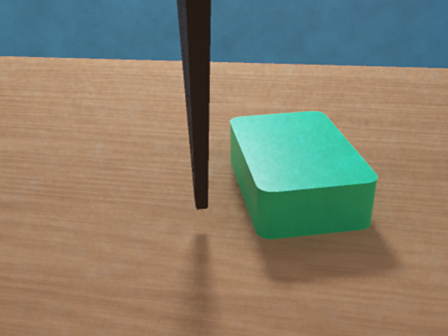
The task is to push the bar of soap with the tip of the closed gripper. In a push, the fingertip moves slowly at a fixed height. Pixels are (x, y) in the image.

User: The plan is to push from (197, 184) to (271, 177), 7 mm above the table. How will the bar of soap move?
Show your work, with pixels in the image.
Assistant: In the image, it goes mostly right.
The center of mass is at (294, 167). Projected to the push's height, it's at (293, 176).
The push's line passes through the center of mass.
Pushing right, through the center of mass, slides it with almost no turn.
Answer: It slides along with almost no turn.
